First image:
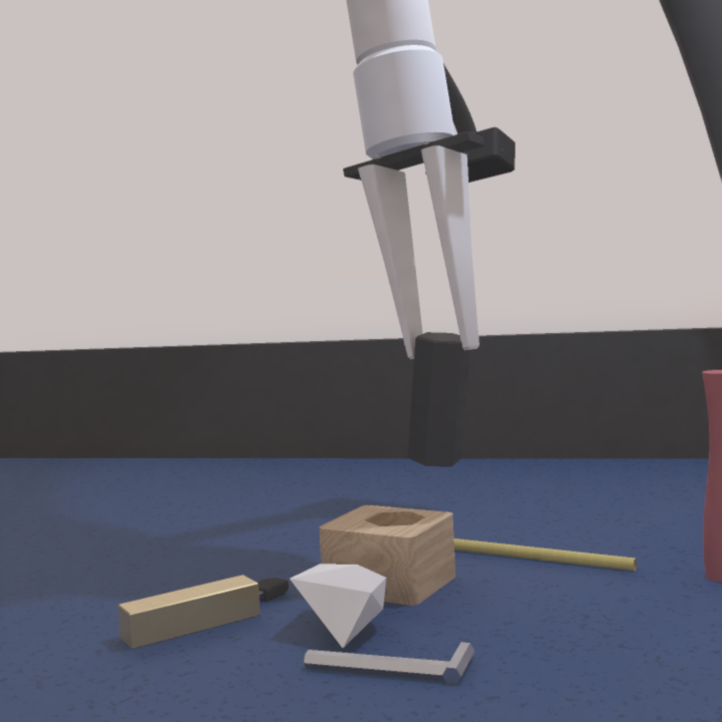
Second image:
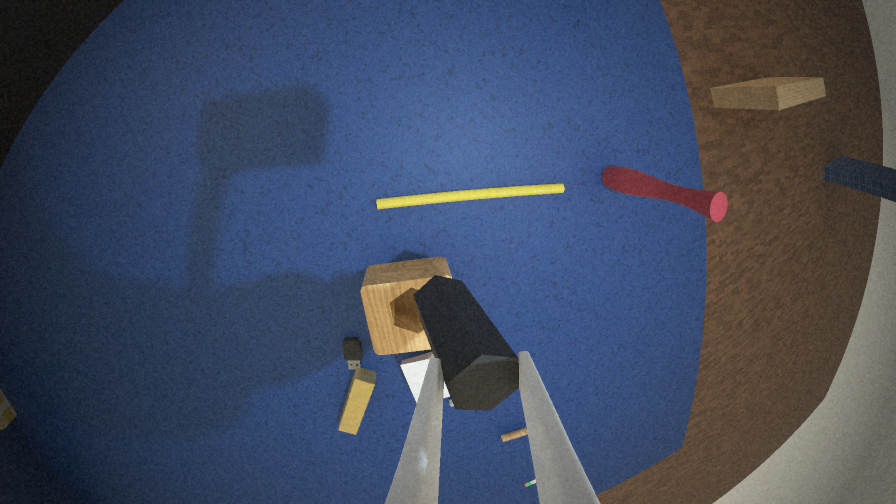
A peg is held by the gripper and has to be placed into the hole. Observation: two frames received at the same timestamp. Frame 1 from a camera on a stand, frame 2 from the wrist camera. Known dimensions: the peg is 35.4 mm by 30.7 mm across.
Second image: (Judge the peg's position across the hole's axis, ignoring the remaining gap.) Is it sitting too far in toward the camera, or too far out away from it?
Too far in toward the camera
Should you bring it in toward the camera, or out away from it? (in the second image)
Out away from it
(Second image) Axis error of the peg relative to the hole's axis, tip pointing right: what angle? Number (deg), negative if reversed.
-9
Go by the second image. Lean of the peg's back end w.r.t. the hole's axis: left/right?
Right
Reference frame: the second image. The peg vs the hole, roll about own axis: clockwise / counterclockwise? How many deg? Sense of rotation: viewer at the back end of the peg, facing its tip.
Counterclockwise, 5°
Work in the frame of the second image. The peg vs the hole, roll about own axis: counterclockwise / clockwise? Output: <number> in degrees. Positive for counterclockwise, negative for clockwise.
5
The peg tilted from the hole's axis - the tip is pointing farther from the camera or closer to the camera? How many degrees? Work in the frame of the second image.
Closer, 3°
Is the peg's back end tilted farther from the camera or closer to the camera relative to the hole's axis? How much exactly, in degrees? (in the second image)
Farther, 3°
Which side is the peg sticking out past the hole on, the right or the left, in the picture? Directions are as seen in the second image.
right
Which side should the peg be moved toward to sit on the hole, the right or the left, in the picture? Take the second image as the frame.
left
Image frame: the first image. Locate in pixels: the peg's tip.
(435, 459)
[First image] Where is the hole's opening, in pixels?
(395, 518)
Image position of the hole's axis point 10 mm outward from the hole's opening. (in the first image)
(394, 503)
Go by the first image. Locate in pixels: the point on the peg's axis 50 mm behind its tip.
(440, 384)
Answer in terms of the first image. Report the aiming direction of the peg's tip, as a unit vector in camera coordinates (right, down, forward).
[-0.05, 0.98, 0.21]
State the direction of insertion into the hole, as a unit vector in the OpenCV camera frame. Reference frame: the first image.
[0.05, 0.99, 0.09]
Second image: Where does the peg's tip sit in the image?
(440, 299)
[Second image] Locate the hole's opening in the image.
(414, 311)
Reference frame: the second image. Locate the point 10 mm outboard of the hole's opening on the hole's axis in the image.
(415, 318)
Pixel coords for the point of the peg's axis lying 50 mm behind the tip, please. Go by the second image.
(465, 345)
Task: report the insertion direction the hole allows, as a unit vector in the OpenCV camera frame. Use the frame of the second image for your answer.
[-0.12, -0.32, 0.94]
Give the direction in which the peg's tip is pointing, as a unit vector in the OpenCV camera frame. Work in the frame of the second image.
[-0.27, -0.34, 0.90]
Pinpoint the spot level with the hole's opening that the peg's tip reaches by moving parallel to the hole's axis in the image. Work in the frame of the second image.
(435, 277)
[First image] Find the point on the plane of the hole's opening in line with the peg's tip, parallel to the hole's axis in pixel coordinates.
(437, 511)
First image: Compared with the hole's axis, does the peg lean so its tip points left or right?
Left
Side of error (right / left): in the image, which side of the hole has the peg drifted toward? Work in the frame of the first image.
Right
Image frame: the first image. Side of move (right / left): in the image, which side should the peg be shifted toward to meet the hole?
Left
